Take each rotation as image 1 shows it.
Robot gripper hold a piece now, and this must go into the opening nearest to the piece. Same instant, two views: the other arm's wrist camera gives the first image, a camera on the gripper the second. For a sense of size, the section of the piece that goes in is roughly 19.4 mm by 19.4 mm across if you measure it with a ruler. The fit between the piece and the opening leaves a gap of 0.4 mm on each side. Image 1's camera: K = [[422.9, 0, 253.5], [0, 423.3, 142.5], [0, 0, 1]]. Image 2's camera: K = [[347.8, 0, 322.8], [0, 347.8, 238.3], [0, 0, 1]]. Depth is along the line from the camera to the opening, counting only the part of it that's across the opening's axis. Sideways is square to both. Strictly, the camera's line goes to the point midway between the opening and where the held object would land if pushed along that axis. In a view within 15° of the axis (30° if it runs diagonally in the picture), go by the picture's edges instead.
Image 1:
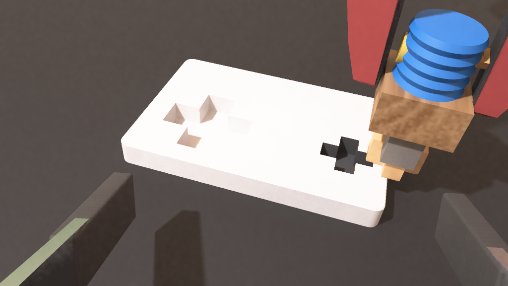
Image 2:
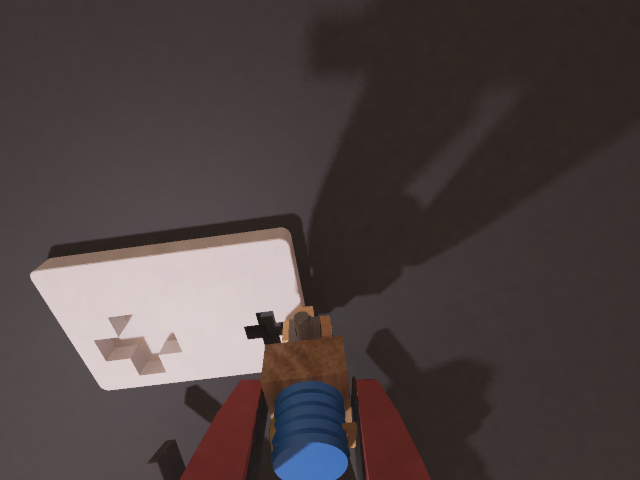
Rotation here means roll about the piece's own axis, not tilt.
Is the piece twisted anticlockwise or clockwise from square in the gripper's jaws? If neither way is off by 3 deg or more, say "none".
anticlockwise
